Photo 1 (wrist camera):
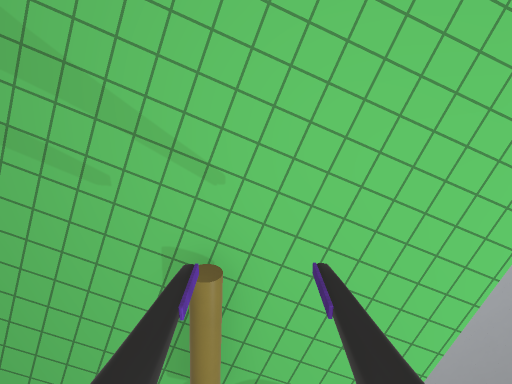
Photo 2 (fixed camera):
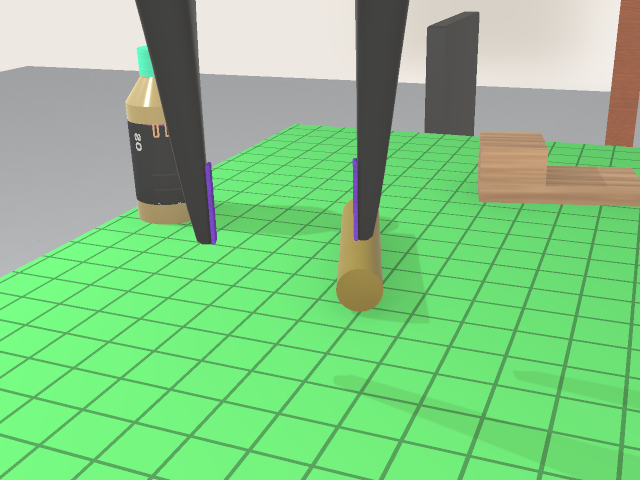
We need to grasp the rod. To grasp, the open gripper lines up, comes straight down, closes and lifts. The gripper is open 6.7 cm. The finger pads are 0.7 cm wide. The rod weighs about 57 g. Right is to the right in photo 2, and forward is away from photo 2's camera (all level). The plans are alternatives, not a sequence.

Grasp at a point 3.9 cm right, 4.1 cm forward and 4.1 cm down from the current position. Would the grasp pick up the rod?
Yes.

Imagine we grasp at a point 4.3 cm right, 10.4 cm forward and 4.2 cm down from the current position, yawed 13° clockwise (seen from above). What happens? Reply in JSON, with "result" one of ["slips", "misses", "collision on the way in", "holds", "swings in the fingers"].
{"result": "holds"}

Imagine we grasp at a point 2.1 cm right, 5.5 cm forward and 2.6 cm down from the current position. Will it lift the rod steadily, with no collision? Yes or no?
No

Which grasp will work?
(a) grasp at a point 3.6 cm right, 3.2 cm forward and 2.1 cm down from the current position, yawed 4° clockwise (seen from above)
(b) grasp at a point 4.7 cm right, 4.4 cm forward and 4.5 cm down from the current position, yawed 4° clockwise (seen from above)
(b)

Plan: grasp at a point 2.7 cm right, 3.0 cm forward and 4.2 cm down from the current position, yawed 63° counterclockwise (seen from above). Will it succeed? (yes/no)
no

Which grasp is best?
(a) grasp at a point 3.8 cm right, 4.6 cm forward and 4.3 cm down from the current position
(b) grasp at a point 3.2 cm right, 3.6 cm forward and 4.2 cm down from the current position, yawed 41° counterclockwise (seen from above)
(a)

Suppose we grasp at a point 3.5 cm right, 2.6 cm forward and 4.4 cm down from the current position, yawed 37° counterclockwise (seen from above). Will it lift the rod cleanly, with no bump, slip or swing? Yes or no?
No

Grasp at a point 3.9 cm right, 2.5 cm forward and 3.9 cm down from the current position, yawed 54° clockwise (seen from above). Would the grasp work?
No

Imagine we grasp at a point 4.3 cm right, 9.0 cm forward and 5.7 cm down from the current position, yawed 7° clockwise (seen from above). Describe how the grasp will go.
A finger hits the table on the way in.

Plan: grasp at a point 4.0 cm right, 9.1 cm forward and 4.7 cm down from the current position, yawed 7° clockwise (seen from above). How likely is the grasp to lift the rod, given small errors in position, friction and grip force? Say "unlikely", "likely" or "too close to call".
likely

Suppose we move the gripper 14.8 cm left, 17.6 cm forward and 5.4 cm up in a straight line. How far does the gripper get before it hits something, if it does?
All the way

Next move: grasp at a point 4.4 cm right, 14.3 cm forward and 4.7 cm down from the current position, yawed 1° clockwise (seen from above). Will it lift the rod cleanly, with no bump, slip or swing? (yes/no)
yes

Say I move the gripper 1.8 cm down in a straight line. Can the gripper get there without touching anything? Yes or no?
Yes
